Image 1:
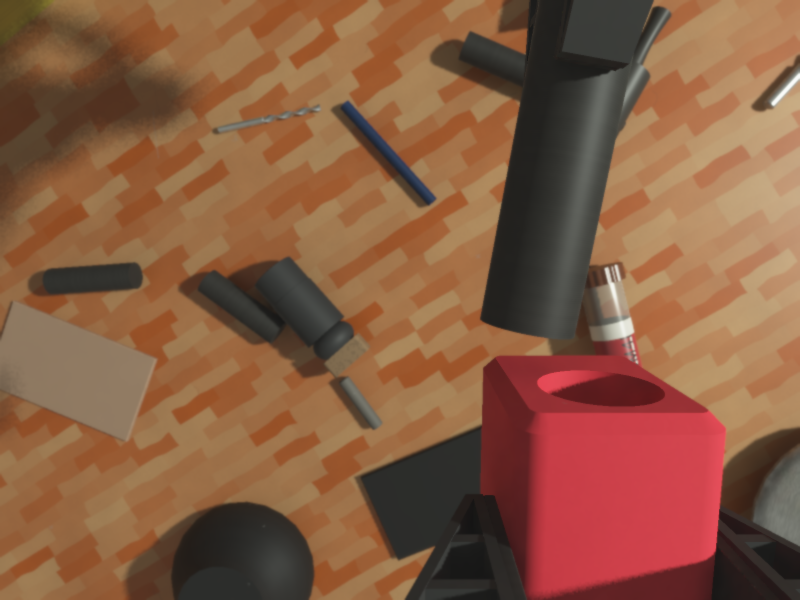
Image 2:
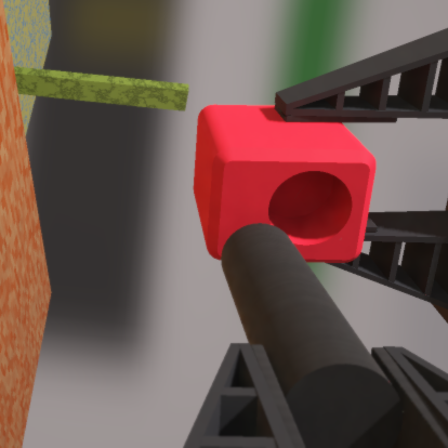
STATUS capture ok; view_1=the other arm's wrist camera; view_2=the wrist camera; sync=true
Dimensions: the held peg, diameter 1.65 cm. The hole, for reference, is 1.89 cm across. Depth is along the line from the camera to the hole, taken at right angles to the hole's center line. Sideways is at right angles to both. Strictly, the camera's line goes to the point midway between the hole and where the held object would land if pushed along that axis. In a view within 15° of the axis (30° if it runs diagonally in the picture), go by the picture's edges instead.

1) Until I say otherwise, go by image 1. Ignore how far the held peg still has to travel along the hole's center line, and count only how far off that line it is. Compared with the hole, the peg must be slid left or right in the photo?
Right
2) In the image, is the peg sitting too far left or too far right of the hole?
Left
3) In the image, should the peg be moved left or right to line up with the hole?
Right
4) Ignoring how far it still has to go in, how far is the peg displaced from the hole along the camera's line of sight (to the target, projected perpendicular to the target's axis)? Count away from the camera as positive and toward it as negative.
+9.4 mm
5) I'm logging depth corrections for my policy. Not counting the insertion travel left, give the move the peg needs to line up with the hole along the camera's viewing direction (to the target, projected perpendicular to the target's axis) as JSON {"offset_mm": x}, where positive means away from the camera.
{"offset_mm": -9.4}
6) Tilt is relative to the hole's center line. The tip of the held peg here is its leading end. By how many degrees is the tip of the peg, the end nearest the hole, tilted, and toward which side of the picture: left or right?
9° to the left
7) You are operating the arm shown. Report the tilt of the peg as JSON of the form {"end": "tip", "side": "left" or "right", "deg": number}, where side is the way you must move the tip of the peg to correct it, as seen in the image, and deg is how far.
{"end": "tip", "side": "right", "deg": 9}
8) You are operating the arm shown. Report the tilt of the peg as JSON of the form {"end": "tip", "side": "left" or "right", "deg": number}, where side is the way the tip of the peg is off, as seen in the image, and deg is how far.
{"end": "tip", "side": "left", "deg": 9}
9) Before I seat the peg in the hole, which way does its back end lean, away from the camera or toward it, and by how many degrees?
Away from the camera, by 3 degrees.
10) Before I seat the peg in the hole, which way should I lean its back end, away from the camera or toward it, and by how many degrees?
Toward the camera, by 3 degrees.
